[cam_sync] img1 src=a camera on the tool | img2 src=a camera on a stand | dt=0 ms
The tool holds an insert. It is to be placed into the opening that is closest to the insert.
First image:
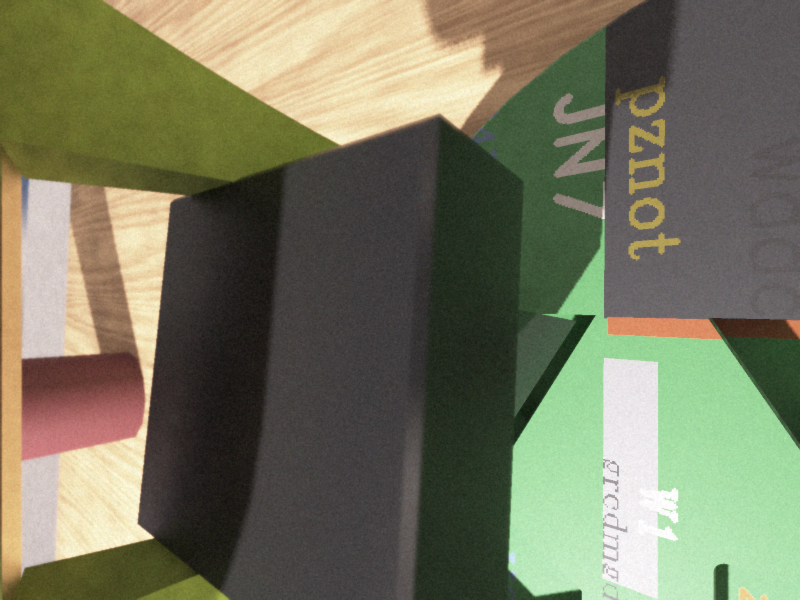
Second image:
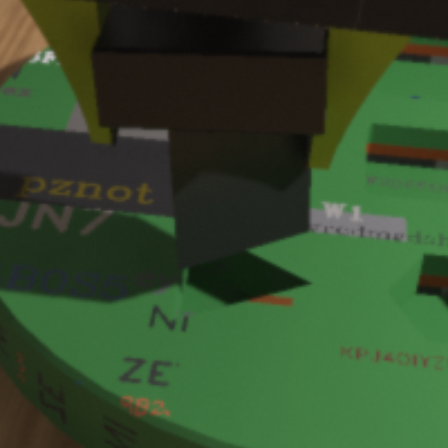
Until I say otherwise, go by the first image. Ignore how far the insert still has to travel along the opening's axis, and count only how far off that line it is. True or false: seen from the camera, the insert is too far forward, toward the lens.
True
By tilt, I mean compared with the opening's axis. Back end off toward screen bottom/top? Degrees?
Toward screen top, 4.0°
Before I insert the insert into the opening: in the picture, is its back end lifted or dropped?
Lifted
